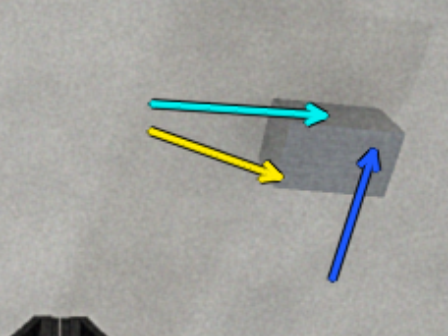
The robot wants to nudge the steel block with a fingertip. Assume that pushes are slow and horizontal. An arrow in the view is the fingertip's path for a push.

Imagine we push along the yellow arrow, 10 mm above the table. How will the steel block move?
It slides, and turns counterclockwise by about 20° (seen from above).
